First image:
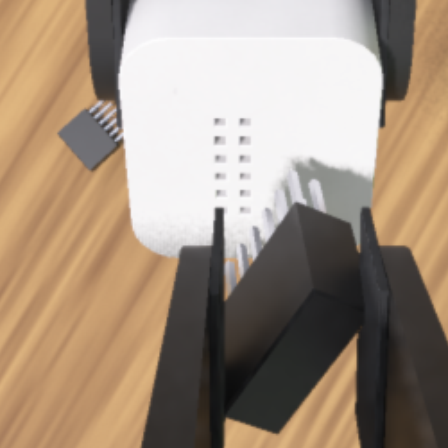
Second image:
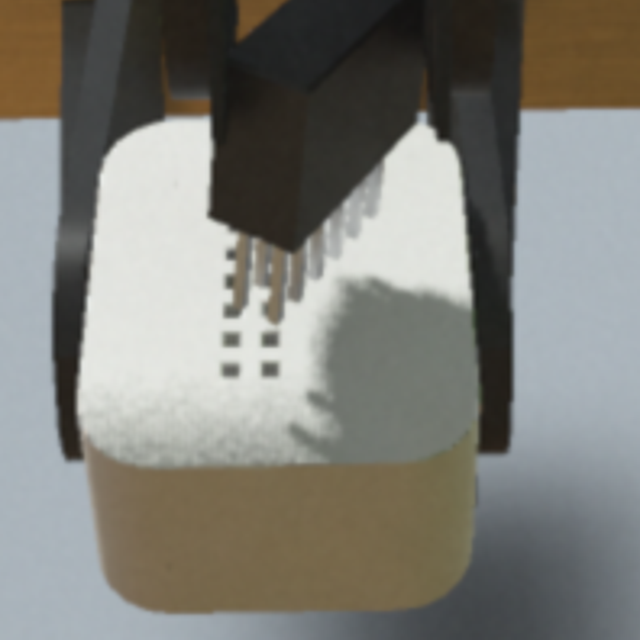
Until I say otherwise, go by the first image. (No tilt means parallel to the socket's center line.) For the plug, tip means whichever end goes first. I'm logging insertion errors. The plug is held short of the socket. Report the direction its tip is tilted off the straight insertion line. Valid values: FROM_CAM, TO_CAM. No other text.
FROM_CAM
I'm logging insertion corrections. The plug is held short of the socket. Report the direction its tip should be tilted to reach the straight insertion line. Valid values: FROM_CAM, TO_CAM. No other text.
TO_CAM
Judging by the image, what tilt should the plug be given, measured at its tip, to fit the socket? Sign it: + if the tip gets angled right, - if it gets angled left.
5°
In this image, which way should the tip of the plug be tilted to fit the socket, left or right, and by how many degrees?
Right, 5 degrees
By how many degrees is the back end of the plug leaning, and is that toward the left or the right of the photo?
5°, toward the right.
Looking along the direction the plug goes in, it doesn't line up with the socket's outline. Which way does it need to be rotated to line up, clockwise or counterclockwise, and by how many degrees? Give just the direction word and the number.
counterclockwise 30
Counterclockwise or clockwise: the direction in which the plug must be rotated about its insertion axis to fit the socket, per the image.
counterclockwise
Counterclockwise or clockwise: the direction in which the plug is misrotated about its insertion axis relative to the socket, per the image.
clockwise
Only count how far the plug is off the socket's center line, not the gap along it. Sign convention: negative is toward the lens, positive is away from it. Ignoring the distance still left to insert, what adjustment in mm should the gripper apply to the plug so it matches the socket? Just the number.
-2.1
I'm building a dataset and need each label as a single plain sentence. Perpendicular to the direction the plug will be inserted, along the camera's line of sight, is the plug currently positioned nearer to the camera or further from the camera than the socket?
It is positioned further from the camera.
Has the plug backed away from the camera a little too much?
Yes
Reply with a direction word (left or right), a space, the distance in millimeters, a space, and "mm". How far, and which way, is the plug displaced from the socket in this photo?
right 3.8 mm
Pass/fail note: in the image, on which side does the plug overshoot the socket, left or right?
Right
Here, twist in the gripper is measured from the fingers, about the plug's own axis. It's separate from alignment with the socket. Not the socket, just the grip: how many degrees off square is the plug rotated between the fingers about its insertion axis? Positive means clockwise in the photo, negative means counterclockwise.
30°
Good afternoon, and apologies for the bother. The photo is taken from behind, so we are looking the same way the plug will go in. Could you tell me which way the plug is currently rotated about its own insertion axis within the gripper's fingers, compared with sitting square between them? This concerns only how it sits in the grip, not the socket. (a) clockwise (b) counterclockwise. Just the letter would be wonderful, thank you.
a
